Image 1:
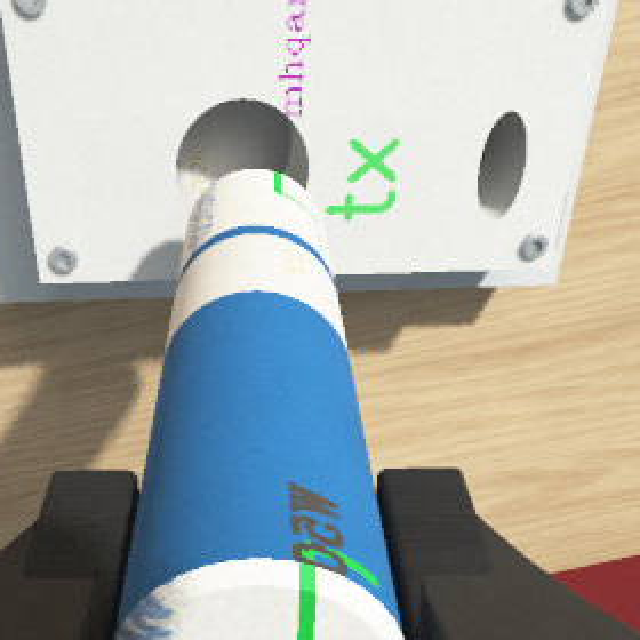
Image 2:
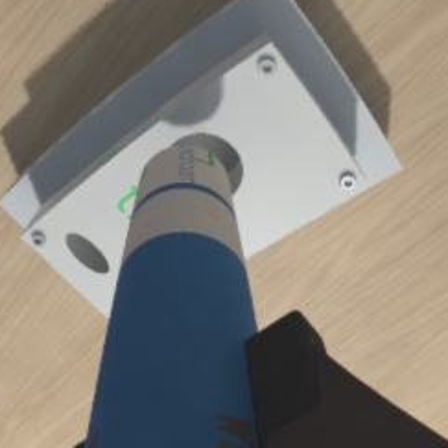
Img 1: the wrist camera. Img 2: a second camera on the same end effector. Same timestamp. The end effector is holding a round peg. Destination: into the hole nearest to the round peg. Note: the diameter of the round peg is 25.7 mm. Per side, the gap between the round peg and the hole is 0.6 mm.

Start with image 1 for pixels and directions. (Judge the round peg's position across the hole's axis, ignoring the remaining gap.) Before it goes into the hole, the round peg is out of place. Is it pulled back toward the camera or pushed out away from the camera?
Pushed out

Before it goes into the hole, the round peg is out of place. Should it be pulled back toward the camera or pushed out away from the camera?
Pulled back

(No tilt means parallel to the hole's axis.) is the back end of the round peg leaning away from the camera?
no

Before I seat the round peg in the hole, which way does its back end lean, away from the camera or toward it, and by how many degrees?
Toward the camera, by 2 degrees.

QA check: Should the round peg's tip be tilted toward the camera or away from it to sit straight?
The tip should be tilted 2° toward the camera.

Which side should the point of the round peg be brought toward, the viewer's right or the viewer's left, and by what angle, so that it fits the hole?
The viewer's left, 6°
